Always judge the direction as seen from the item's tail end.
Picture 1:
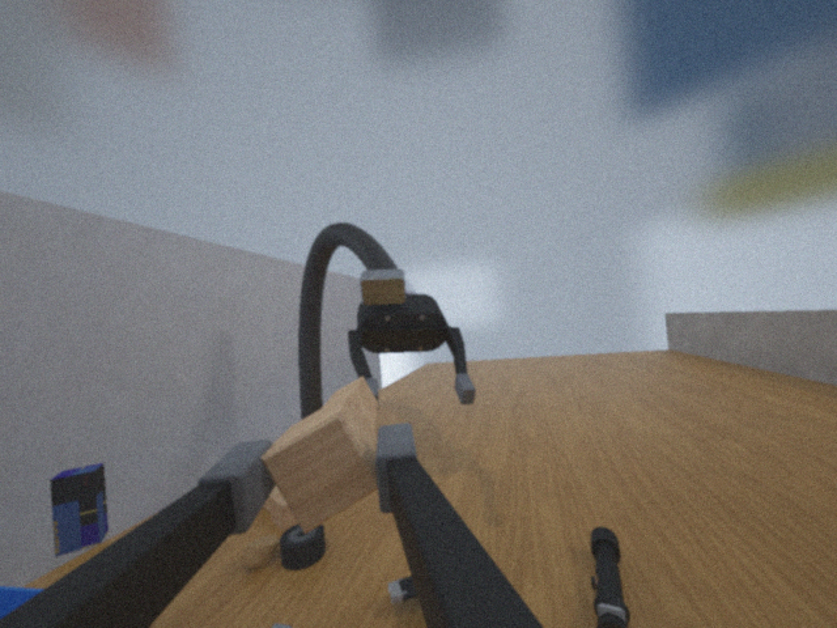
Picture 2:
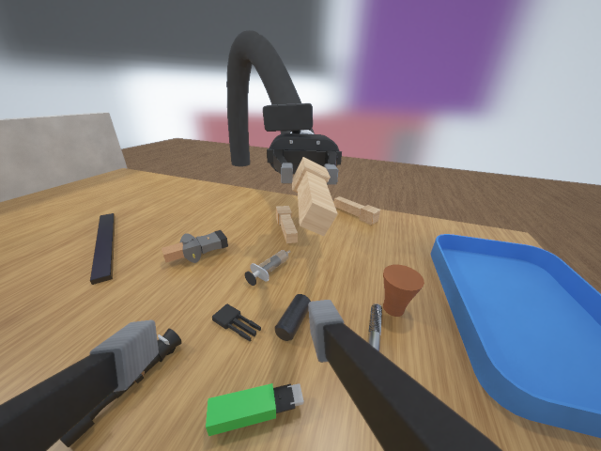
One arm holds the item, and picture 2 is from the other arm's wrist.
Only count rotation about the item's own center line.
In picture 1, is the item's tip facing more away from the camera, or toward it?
Away
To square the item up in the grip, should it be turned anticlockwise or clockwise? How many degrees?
24.5° clockwise
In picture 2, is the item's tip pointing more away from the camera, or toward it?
Toward
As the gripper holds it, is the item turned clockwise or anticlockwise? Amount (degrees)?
24.5° anticlockwise
